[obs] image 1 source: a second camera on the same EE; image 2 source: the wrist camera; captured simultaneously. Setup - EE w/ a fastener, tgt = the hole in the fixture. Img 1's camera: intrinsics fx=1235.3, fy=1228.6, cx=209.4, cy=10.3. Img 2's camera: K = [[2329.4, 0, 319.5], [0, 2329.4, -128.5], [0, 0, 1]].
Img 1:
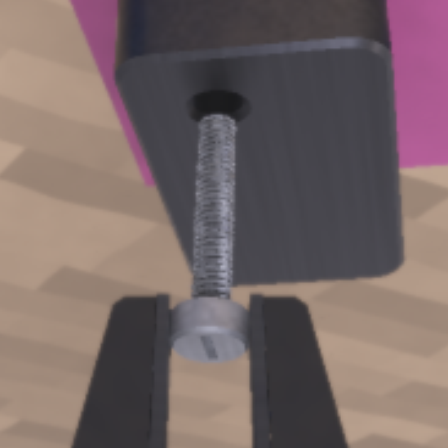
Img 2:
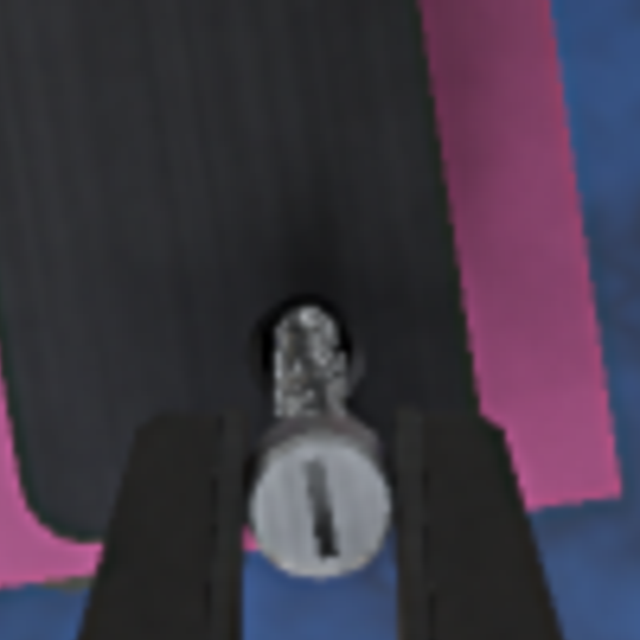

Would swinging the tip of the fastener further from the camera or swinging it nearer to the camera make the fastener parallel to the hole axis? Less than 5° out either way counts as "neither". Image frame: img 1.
neither
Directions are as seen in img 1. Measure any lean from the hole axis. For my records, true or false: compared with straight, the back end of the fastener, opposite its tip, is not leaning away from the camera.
True
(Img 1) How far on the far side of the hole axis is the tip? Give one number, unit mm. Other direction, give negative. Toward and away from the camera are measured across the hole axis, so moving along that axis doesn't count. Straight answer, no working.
1.3
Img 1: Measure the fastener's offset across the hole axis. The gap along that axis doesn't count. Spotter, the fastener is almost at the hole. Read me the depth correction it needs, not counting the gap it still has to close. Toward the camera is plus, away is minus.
+1.3 mm
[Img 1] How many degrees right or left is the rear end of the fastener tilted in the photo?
2° left.
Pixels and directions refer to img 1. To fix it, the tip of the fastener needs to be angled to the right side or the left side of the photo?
It needs to be angled to the left side.
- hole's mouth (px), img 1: [217, 108]
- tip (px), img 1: [217, 123]
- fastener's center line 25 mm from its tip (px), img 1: [209, 342]
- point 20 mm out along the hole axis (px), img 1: [218, 283]
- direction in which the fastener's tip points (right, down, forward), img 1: [0.04, -0.77, 0.64]
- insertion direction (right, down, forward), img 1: [0.00, -0.81, 0.59]
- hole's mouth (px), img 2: [306, 354]
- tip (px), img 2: [306, 338]
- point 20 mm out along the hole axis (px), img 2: [303, 461]
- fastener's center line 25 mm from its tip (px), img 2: [320, 504]
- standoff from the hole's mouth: 1.2 mm
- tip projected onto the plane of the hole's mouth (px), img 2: [306, 333]
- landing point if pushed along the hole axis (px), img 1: [217, 114]
